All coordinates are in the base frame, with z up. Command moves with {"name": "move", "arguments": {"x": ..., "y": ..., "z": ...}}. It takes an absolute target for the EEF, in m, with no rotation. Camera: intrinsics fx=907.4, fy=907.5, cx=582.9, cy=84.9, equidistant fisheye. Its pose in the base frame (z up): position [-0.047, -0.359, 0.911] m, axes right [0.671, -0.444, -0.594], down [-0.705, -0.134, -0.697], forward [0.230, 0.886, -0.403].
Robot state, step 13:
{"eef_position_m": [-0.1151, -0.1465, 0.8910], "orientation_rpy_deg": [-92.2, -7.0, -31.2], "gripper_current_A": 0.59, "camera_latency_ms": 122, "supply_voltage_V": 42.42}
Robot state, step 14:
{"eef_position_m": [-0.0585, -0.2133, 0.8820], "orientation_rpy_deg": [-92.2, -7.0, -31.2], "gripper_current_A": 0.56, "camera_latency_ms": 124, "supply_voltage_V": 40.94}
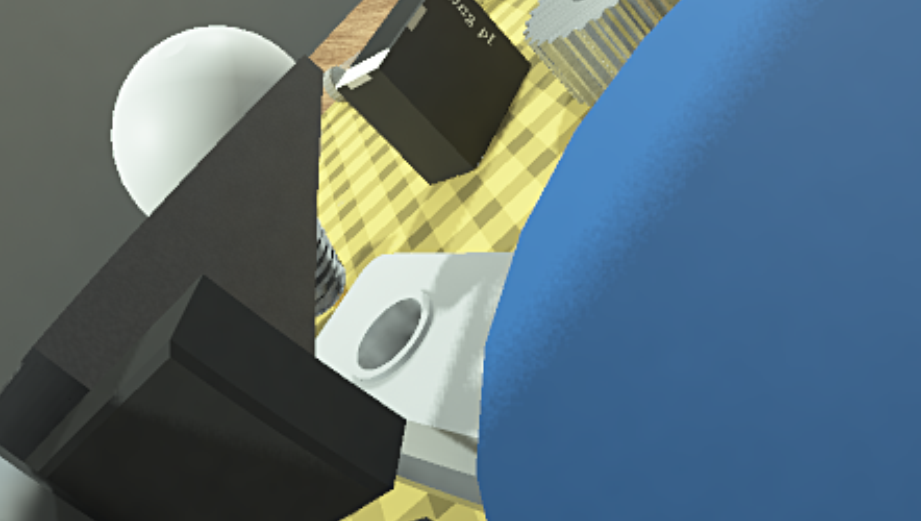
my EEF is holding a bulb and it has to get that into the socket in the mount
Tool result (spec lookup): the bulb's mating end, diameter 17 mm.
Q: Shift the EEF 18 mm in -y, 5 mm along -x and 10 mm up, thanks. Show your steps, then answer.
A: Now at [-0.0585, -0.2133, 0.8820]
Move by [-0.0050, -0.0180, 0.0100]
x: -0.0585 - 0.0050 = -0.0635
y: -0.2133 - 0.0180 = -0.2313
z: 0.8820 + 0.0100 = 0.8920
Answer: {"name": "move", "arguments": {"x": -0.0635, "y": -0.2313, "z": 0.8920}}
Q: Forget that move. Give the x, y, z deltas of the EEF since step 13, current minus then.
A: [0.0566, -0.0668, -0.0090]
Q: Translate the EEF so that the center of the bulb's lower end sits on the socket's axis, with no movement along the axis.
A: {"name": "move", "arguments": {"x": -0.0552, "y": -0.2078, "z": 0.8820}}
